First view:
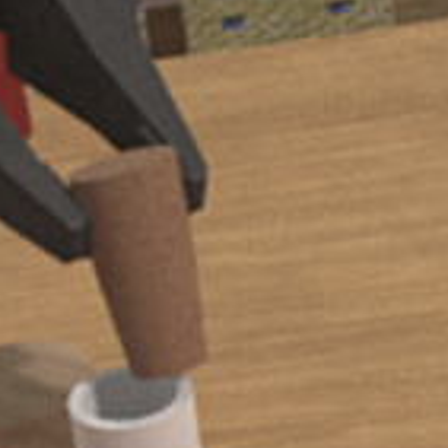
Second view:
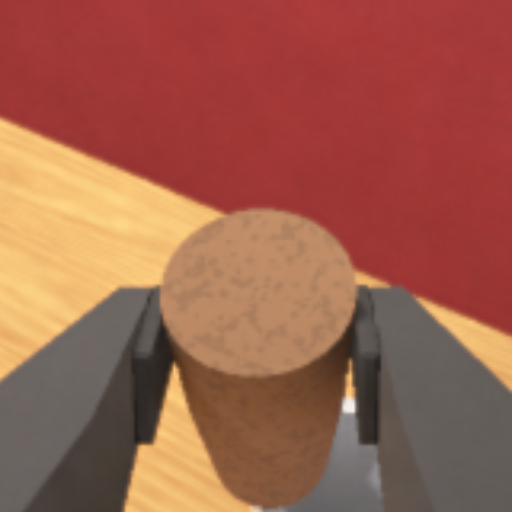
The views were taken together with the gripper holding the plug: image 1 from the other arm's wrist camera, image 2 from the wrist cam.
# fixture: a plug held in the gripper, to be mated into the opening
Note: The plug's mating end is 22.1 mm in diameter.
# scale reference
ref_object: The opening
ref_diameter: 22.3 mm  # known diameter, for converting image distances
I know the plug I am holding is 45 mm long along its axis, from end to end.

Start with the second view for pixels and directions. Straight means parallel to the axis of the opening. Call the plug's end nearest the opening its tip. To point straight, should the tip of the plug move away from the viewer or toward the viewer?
toward
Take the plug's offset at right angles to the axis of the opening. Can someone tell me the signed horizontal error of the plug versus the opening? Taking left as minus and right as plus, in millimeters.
-10.7 mm
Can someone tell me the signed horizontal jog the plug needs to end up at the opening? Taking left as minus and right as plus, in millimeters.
+10.7 mm
